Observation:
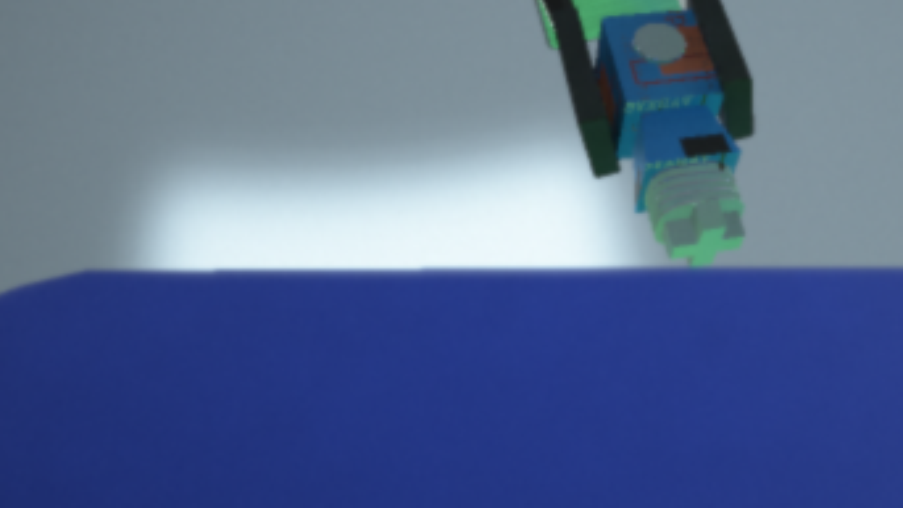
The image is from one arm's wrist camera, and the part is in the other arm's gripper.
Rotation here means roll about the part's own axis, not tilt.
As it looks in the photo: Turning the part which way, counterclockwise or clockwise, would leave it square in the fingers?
counterclockwise
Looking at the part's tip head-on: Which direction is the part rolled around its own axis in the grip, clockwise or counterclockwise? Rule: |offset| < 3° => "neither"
clockwise
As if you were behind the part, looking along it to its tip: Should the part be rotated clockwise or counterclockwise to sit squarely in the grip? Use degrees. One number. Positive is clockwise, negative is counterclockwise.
14
